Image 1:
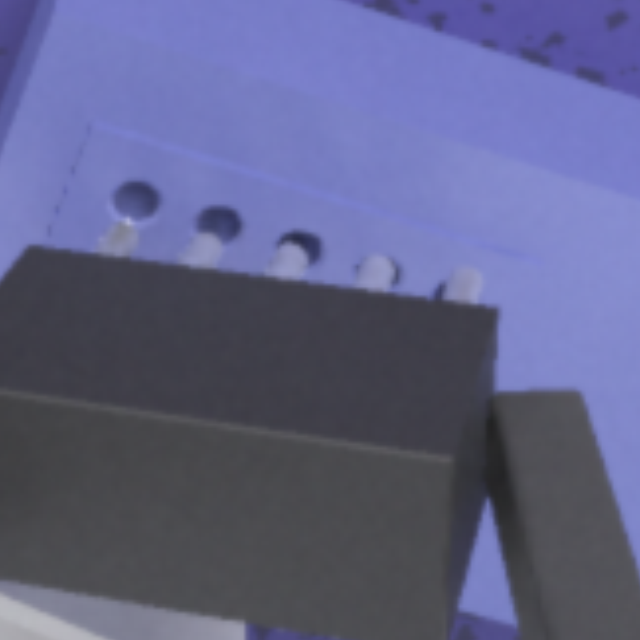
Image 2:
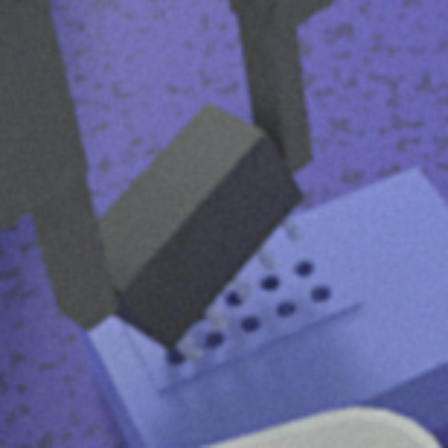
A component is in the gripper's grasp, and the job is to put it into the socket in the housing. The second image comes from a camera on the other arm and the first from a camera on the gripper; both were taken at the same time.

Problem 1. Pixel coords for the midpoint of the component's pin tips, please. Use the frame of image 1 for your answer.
(290, 298)
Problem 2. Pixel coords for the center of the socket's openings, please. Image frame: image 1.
(282, 287)
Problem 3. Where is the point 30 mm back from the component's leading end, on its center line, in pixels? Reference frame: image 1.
(194, 483)
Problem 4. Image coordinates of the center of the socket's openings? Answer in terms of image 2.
(242, 310)
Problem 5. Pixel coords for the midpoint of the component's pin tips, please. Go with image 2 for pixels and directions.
(233, 285)
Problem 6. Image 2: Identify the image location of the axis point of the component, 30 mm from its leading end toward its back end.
(174, 205)
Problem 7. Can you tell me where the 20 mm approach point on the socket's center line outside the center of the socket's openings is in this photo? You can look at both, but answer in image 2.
(233, 246)
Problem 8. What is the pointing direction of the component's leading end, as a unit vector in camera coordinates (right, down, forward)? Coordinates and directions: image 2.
[0.22, 0.62, 0.75]
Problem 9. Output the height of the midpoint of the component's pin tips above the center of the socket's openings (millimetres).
5 mm
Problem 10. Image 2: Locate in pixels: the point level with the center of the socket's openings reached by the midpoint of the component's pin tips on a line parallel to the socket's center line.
(235, 302)
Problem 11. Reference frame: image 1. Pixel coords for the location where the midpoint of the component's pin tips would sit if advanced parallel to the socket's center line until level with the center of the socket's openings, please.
(288, 264)
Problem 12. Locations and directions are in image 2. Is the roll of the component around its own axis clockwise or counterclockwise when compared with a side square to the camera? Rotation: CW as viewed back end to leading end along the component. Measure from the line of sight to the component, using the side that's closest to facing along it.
counterclockwise
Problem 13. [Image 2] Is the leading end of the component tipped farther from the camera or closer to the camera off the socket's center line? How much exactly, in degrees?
farther, 4 degrees
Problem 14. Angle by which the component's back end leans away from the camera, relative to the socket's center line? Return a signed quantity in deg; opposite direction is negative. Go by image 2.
-4
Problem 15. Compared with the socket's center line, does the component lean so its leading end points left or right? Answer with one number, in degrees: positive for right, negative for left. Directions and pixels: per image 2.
17
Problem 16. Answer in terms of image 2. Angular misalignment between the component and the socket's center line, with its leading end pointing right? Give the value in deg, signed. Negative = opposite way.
17
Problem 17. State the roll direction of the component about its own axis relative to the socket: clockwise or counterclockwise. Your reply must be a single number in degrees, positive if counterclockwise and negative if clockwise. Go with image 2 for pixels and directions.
21
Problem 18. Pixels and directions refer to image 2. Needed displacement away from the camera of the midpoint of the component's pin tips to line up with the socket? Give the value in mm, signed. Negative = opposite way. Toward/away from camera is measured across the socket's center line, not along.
-2
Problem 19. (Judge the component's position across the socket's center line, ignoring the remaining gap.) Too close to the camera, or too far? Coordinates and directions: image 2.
Too far.
